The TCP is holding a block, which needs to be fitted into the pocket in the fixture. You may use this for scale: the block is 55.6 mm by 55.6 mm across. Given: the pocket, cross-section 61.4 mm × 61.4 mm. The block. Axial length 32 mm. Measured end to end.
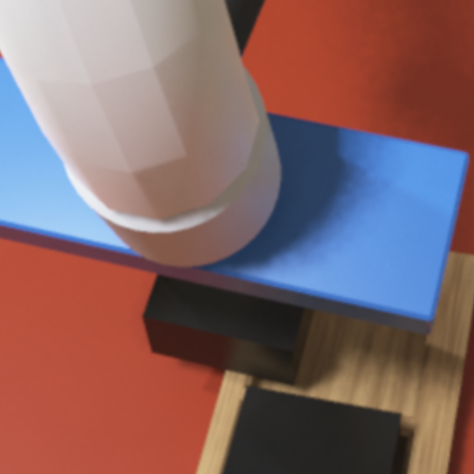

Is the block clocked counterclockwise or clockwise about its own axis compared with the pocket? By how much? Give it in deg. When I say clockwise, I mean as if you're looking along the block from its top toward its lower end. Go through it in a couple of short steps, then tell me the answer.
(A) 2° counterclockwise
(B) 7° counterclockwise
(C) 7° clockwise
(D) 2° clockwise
Across its lower end, its midline runs from (173,289) to (312,321)
Matched to the pocket, that would run from (172,292) to (312,319)
So it's rolled about 2° clockwise
=> D
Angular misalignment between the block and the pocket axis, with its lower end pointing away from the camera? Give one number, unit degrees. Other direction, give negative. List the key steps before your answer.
If it were straight, the block would be seen about 33° from end-on
It's seen about 27° from end-on
Its top leans 33 - 27 = 6° toward the camera, so its lower end points away from the camera
=> 6
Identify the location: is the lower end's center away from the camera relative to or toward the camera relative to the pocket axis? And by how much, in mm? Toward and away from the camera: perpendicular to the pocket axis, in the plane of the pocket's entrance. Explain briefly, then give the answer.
Lower end at (242,305), pocket at (346,329)
Gap along the axis ≈ 4.3 mm
Pushed straight in, it lands at (242,311)
Its miss has a component of 23.8 px away from the camera
Scale that way ≈ 2.19 px/mm
Offset = 23.8 / 2.19 = 10.9 mm
=> Away, 10.9 mm
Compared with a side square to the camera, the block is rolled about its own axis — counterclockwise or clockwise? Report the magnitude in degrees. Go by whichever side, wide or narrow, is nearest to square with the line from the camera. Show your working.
Across its lower end, its midline runs from (173,289) to (312,321)
Square to the camera, that would run from (170,313) to (313,297)
So it's rolled about 21° clockwise
=> Clockwise, 21°
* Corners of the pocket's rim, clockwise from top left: (285,252), (437,277), (412,414), (249,384)
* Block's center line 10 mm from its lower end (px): (240,293)
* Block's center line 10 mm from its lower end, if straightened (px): (240,291)
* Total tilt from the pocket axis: 7°
